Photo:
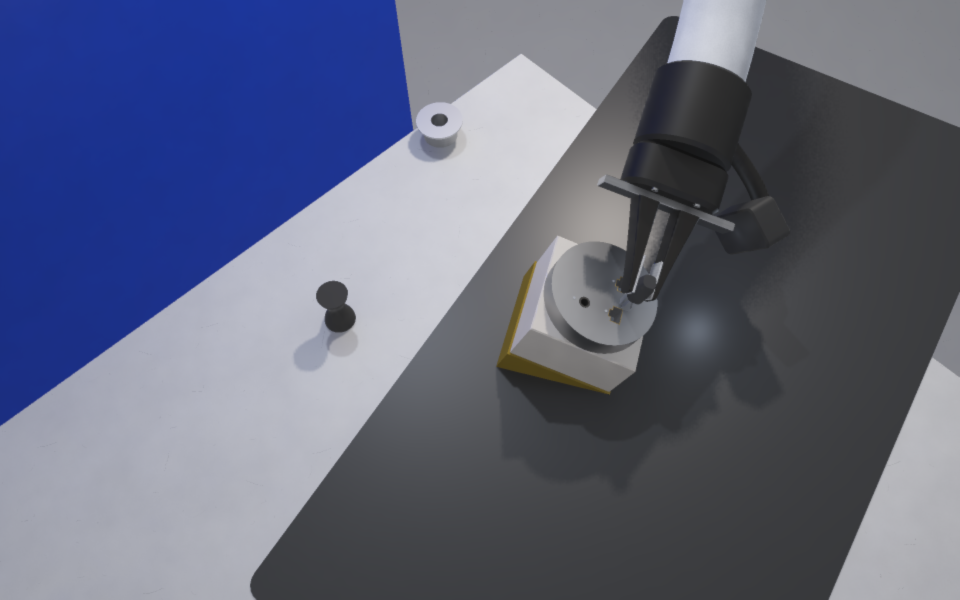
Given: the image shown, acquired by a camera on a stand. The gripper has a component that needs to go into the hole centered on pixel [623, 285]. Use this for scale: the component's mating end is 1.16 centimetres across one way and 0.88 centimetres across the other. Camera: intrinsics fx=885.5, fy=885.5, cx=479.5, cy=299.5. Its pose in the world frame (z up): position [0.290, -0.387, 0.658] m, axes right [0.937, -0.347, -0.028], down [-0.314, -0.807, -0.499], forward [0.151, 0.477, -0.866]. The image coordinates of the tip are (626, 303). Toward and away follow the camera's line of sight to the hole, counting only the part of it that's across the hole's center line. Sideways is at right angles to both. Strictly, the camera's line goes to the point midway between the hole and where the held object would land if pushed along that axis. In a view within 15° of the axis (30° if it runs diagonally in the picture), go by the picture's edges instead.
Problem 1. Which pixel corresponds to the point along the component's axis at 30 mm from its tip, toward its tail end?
(644, 287)
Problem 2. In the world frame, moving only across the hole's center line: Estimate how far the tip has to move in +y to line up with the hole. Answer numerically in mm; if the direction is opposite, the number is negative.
14.7
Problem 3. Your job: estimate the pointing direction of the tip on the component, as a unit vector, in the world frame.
[-0.27, 0.18, -0.95]
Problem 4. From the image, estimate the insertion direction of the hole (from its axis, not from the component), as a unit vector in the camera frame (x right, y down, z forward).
[-0.28, 0.40, 0.87]
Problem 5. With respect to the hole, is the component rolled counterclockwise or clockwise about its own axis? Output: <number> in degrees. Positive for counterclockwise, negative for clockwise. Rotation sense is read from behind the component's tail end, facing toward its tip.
3
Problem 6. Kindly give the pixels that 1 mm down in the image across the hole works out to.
1.3
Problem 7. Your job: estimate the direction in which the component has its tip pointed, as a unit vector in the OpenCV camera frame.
[-0.29, 0.41, 0.87]
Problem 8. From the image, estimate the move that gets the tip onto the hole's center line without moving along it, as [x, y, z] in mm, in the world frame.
[4.5, 14.7, 1.7]
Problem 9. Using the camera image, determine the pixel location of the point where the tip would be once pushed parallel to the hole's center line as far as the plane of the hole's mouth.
(626, 304)
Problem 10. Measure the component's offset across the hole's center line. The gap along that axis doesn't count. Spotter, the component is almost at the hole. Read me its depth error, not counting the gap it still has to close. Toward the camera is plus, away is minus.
+10.4 mm
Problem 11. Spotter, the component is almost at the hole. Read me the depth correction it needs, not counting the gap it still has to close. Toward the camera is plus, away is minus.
-10.4 mm
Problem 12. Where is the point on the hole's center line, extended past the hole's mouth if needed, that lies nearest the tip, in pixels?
(623, 285)
